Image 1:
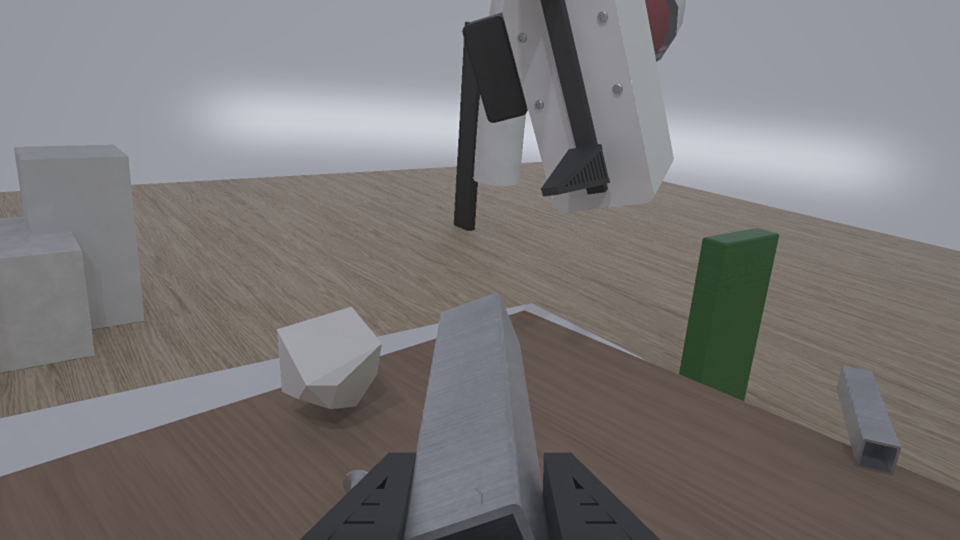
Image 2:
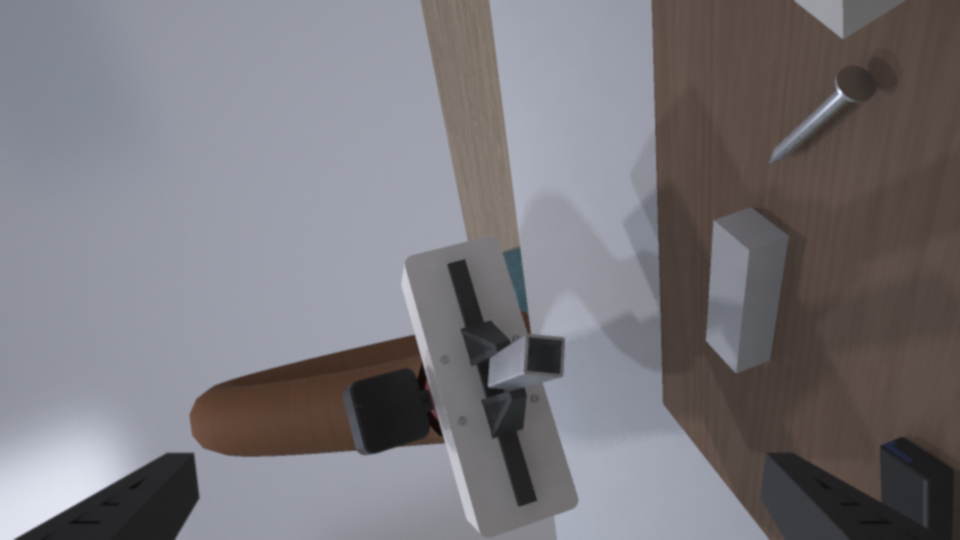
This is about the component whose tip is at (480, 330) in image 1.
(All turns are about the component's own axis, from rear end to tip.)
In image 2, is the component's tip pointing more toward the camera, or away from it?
toward
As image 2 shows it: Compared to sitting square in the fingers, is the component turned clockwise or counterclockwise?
clockwise
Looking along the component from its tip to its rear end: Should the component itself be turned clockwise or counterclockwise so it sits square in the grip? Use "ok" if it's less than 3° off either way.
counterclockwise
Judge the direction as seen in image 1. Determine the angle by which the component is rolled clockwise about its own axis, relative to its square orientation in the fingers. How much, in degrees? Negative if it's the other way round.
-21
